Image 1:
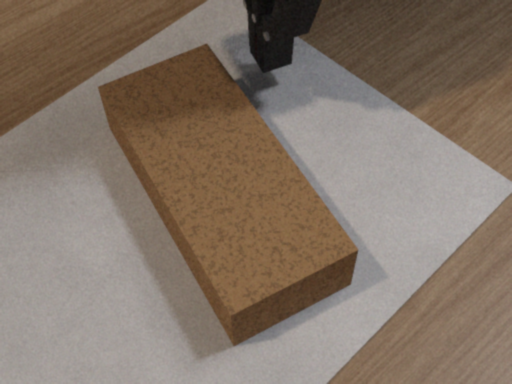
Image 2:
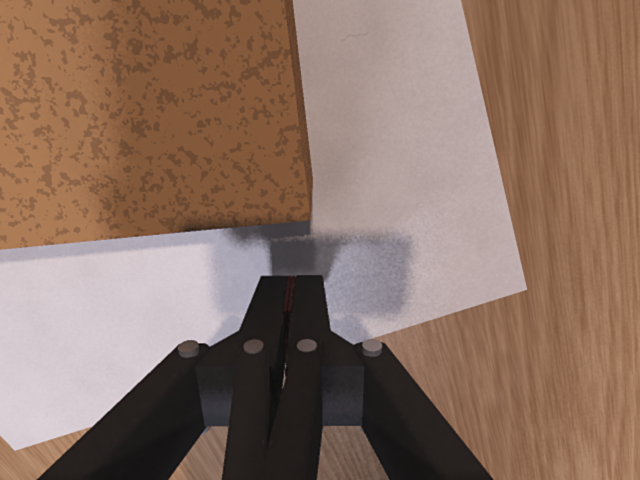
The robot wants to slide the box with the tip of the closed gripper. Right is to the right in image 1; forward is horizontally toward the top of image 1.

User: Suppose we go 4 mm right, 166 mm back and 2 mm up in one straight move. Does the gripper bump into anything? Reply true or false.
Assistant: true
